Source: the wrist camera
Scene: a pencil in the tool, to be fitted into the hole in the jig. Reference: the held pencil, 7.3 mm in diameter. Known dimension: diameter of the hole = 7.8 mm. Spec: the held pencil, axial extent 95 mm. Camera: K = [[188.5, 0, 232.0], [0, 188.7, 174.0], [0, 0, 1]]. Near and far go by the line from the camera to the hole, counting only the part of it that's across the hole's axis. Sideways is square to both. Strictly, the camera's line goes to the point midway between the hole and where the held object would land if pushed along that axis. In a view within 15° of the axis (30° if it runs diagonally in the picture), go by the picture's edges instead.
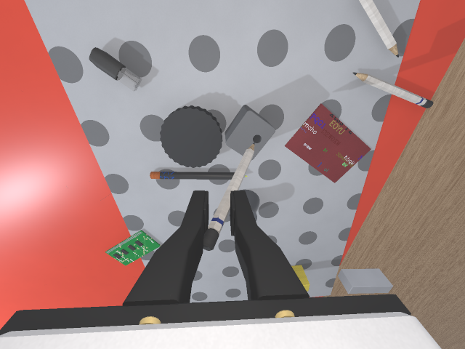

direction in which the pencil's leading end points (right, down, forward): [0.33, -0.66, 0.67]
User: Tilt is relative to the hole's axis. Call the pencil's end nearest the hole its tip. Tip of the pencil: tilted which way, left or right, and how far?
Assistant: 27.7° to the right
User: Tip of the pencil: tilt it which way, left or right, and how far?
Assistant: 27.7° to the left
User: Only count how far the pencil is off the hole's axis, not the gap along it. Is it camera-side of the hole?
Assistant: Yes.
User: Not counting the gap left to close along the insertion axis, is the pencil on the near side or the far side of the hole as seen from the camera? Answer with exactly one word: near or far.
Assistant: near
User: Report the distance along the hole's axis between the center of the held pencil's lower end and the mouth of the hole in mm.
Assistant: Hard to tell from this far: about 7 to 25 mm. A closer look would settle it.
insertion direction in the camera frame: [-0.06, -0.47, 0.88]
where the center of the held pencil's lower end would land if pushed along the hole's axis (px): (252, 138)
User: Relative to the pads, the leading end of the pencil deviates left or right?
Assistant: right
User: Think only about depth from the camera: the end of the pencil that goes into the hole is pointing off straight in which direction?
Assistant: Toward the camera
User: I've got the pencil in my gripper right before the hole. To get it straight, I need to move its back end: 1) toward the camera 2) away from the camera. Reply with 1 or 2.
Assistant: 1
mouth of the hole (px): (257, 139)
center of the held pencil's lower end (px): (254, 142)
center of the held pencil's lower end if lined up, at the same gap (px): (259, 143)
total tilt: 27.8 degrees
